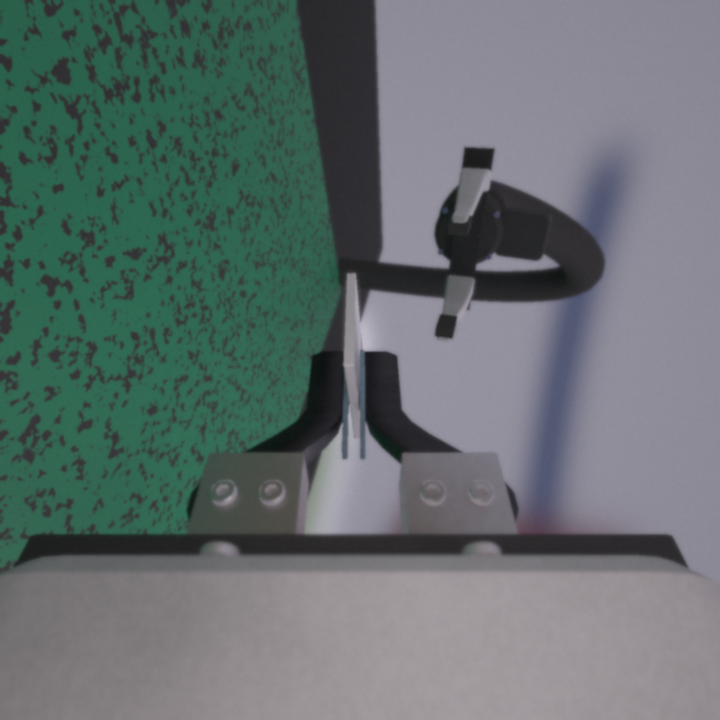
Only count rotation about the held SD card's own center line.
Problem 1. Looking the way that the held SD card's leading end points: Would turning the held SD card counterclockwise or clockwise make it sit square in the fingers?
Clockwise
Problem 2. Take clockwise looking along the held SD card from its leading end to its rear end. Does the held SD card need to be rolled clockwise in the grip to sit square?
No
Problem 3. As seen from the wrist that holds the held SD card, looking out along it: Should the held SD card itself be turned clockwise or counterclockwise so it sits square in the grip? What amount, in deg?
Clockwise, 4°
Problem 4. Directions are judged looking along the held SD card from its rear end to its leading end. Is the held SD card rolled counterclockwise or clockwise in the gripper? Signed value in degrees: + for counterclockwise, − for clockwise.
+4
